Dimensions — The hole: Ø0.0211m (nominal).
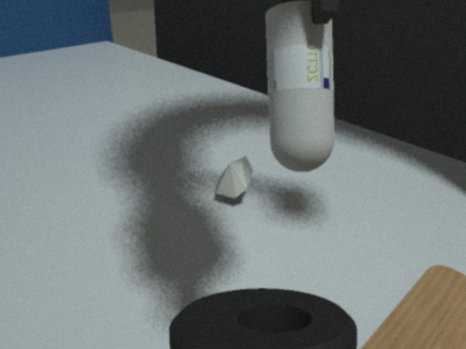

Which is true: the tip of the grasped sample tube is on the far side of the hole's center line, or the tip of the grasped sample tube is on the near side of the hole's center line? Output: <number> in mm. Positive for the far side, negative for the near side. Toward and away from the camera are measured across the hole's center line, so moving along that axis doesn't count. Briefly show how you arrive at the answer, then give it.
Tip at (302, 171), hole at (274, 317)
Gap along the axis ≈ 41.0 mm
Pushed straight in, it lands at (301, 314)
Its miss has a component of 3.4 px to the far side
Scale that way ≈ 1.31 px/mm
Offset = 3.4 / 1.31 = 2.6 mm
So: 2.6
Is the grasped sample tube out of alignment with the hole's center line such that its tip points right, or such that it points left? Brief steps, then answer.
Tip at (302, 171)
30 mm back along its center line: (299, 62)
If it were straight, that would be at (303, 62)
The difference has a component of 3.8 px left
At about 3.66 px/mm, that's 3.8 / 3.66 = 1.0 mm
Its back end leans asin(1.0 / 30) = 2° that way, so its tip points right
So: right
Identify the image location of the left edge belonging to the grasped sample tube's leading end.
(296, 171)
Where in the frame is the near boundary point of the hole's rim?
(273, 332)
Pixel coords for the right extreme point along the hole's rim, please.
(312, 318)
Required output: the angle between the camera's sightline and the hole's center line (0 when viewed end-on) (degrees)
69°
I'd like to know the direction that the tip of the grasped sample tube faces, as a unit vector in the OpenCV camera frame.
[0.04, 1.00, 0.08]
